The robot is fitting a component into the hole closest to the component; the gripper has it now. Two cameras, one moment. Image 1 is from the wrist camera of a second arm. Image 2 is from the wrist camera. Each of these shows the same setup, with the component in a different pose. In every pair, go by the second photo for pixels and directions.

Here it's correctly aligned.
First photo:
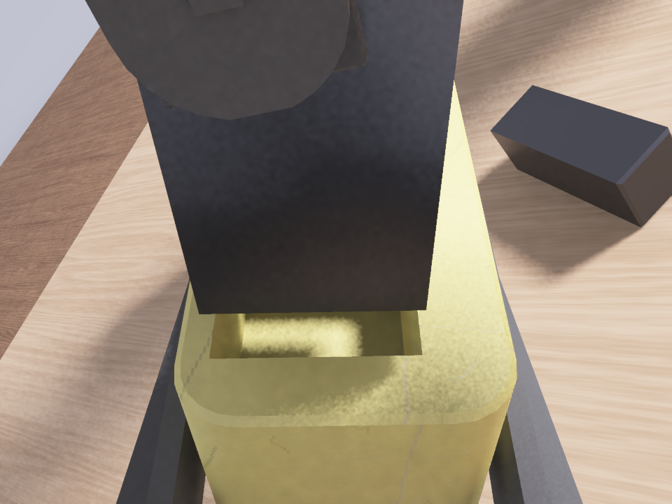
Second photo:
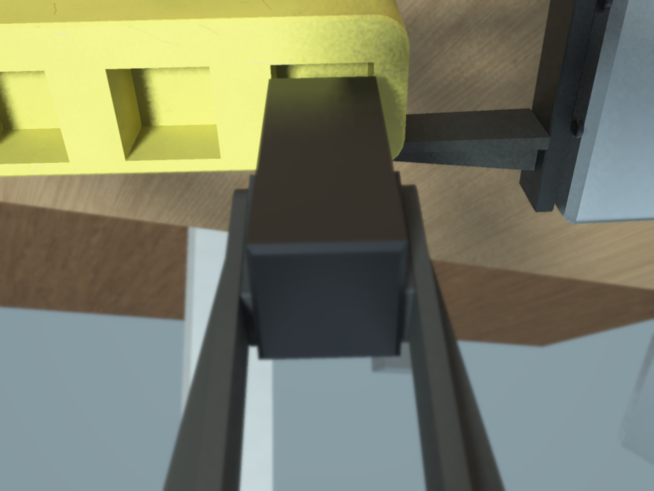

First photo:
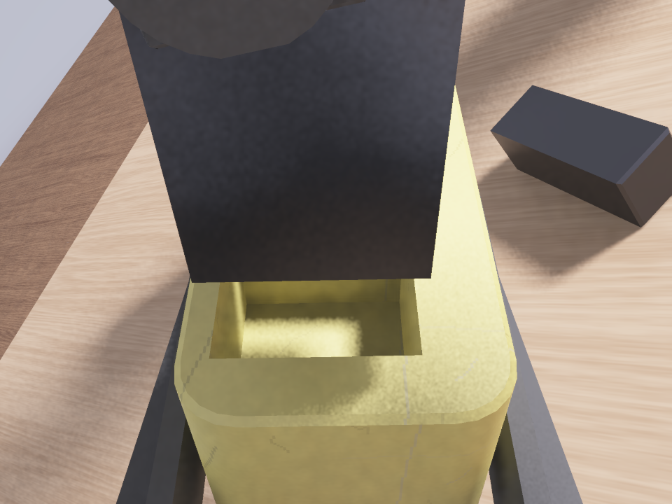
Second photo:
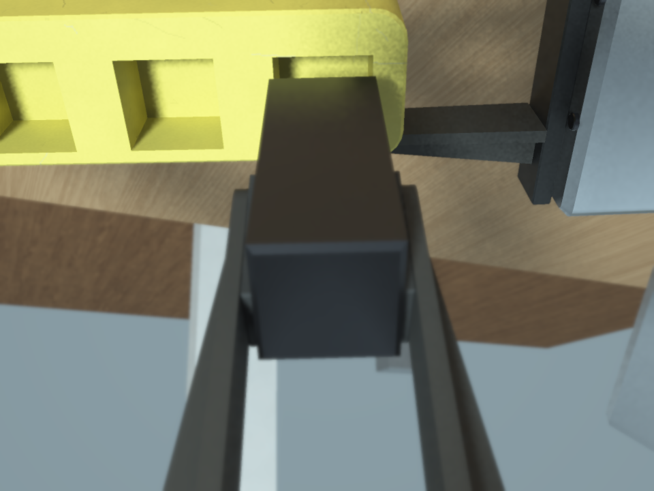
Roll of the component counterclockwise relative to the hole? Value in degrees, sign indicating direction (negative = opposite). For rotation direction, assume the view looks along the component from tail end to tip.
0
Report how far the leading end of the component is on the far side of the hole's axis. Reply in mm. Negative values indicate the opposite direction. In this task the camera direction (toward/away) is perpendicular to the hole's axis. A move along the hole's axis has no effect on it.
0
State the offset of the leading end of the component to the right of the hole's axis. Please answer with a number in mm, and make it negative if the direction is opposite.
0
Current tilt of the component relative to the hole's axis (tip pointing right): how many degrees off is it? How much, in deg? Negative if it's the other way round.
-1
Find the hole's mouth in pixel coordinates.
(323, 103)
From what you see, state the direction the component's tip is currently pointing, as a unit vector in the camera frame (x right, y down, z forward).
[-0.02, -0.59, 0.81]
